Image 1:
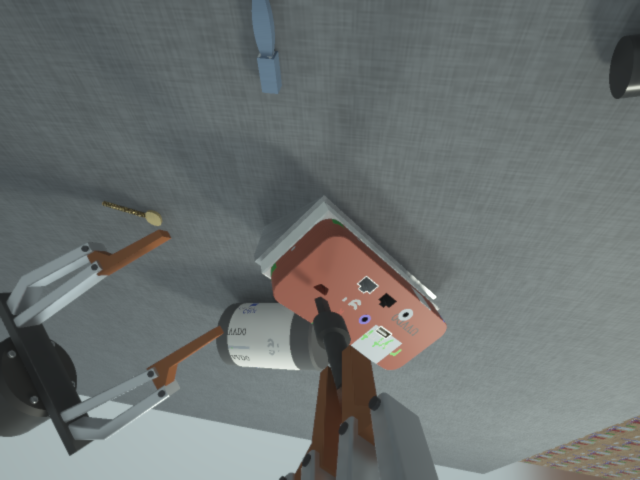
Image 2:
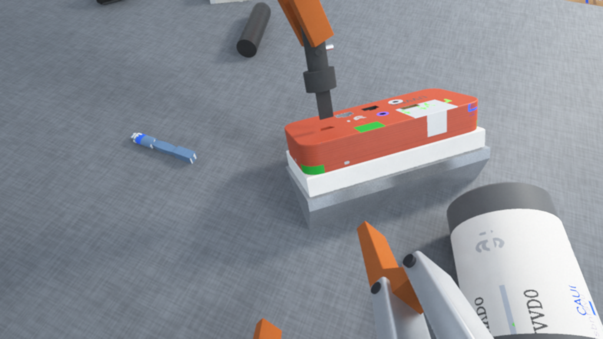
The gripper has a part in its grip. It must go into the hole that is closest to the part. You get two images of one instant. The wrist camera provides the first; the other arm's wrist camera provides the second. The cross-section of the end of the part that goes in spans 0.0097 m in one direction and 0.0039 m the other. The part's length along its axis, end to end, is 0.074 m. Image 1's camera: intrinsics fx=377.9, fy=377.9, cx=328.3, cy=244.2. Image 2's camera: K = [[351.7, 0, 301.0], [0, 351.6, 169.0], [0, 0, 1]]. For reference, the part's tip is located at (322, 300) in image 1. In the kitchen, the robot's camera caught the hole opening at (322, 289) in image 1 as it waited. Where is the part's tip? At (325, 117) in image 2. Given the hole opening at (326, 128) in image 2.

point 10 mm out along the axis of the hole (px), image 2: (323, 113)
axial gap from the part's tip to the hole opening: 8.0 mm
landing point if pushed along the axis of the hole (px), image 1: (319, 291)
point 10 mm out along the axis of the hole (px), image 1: (325, 300)
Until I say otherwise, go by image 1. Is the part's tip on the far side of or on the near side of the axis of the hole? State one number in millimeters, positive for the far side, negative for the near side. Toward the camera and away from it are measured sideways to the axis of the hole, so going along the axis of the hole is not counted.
+1.4
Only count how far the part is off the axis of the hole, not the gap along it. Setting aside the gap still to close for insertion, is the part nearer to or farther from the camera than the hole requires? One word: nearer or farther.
farther
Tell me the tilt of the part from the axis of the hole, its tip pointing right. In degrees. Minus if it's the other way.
0.0
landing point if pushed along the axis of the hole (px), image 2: (327, 129)
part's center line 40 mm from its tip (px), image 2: (316, 54)
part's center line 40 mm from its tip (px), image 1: (338, 353)
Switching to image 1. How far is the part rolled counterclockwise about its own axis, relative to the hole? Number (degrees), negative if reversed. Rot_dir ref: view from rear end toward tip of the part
+0.9
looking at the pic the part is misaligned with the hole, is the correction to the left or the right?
to the right
